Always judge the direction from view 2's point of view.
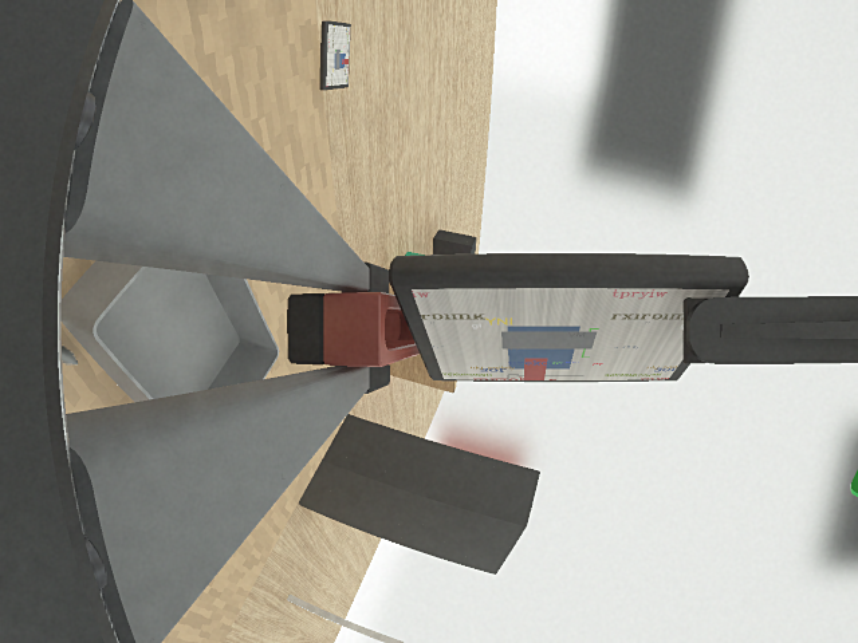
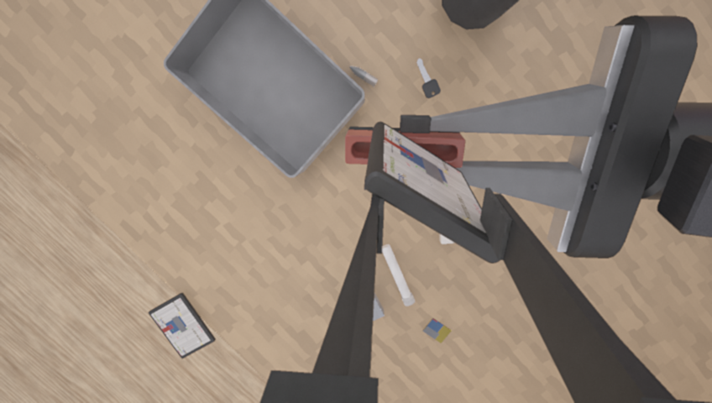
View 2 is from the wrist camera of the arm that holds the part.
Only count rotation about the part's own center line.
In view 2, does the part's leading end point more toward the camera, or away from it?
Away

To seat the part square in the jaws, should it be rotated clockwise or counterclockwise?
Counterclockwise
